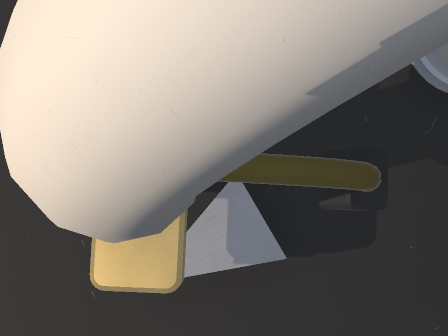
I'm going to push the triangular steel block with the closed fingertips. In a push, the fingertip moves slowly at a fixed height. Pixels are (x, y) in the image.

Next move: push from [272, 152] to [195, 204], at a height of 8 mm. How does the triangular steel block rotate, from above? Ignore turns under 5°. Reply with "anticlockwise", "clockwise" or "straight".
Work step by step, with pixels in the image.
In the image, it goes mostly left.
The center of mass is at [222, 238].
The push's line passes above the center of mass.
Pushing left, above the center of mass, turns it counterclockwise.
Answer: anticlockwise
